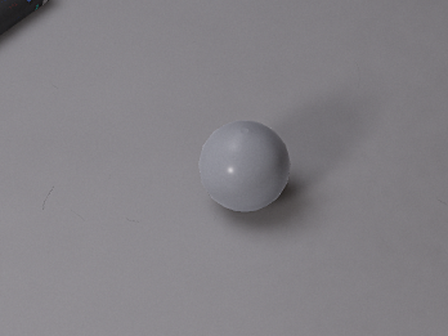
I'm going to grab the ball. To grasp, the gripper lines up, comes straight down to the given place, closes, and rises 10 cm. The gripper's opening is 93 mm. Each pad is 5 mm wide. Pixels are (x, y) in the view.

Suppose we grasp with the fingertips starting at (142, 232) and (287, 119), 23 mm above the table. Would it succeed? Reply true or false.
true
